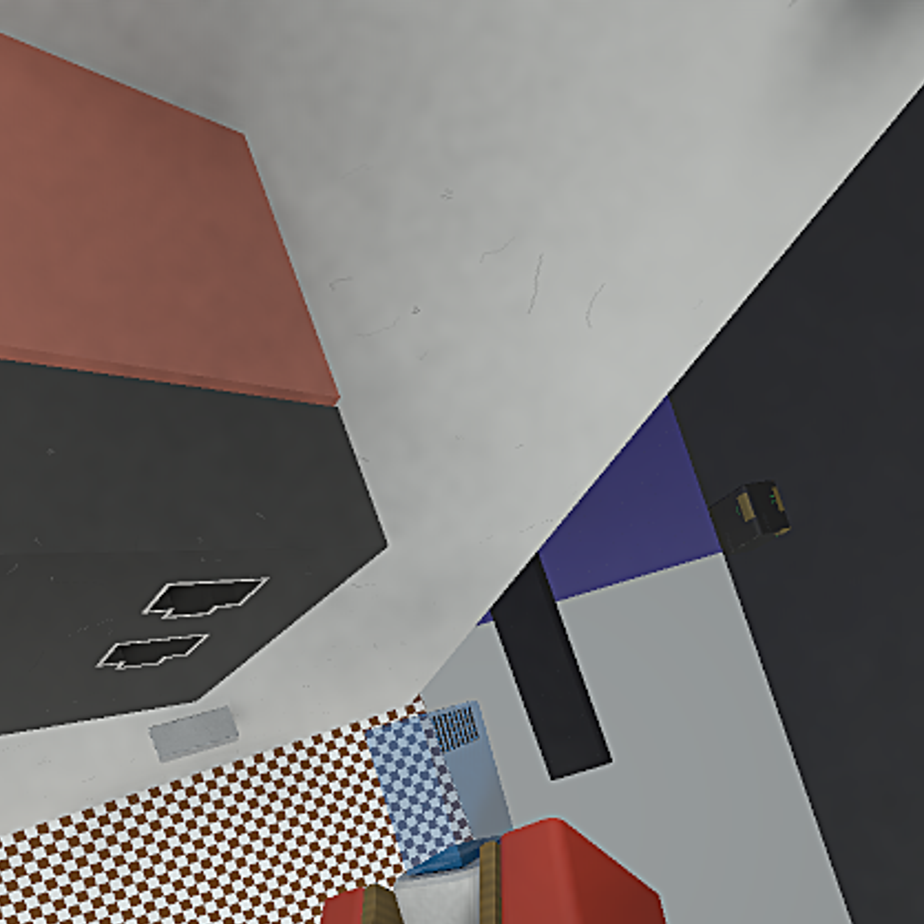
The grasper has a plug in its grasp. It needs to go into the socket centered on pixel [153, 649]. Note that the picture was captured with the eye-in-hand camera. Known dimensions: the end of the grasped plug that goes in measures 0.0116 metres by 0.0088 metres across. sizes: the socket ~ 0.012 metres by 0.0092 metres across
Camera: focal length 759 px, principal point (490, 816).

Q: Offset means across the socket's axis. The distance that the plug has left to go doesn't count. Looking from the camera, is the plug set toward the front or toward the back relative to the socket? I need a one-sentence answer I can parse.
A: It is set toward the front.
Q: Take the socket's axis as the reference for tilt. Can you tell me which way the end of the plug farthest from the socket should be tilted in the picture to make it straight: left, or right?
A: Right
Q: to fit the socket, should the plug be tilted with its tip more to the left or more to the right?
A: left
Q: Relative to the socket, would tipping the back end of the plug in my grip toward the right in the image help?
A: Yes
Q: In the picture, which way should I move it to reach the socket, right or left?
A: left
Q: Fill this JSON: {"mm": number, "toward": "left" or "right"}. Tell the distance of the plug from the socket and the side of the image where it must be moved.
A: {"mm": 25.9, "toward": "left"}
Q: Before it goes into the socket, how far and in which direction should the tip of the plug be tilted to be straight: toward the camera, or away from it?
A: 7° away from the camera
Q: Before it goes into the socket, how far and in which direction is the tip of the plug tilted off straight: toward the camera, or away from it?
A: 7° toward the camera
